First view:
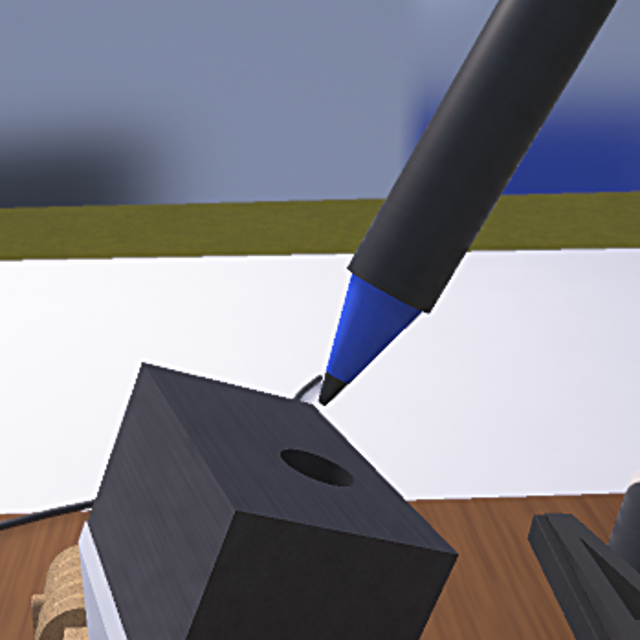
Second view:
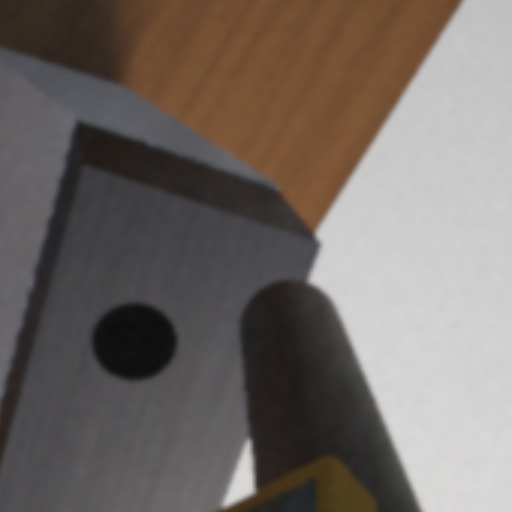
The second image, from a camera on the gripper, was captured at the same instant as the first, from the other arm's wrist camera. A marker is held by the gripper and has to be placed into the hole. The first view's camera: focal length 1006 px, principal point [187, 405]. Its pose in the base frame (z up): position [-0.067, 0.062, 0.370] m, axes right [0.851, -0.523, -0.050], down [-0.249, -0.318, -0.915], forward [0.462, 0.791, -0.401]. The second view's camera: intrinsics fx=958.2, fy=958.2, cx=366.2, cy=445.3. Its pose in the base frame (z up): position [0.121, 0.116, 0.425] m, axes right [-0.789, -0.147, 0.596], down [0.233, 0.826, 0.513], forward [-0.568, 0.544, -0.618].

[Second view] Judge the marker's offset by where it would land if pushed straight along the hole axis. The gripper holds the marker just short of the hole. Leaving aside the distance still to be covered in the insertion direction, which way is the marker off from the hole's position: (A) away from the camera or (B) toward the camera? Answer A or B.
B

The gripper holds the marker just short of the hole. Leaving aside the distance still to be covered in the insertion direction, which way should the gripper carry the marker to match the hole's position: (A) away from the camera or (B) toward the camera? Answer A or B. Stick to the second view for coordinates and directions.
A

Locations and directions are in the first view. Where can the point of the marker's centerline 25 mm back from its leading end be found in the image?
[396, 275]

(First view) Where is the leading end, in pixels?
[321, 403]

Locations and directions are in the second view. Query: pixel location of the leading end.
[281, 290]

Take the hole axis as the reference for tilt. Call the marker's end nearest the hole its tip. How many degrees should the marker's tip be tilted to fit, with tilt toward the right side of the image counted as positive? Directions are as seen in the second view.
-6°

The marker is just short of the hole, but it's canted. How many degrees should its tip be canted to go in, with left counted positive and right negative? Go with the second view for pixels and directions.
+6°

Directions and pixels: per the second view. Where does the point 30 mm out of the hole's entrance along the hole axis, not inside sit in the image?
[149, 410]

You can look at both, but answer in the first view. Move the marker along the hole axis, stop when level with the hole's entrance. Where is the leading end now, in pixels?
[281, 505]

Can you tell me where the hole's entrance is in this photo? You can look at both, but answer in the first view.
[317, 467]

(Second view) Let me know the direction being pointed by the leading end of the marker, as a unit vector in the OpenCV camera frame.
[-0.15, -0.41, 0.90]

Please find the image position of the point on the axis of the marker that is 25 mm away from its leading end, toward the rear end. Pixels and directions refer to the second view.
[292, 335]

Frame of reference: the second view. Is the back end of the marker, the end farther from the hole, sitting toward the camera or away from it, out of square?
Toward the camera

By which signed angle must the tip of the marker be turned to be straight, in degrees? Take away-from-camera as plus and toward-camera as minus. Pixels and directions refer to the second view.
-6°

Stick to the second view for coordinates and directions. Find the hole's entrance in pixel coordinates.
[135, 342]

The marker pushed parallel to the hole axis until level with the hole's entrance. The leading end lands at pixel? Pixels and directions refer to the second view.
[259, 256]

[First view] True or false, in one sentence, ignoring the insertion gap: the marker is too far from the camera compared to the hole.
False, it is not too far from the camera.

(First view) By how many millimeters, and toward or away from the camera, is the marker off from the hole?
28.9 mm toward the camera.
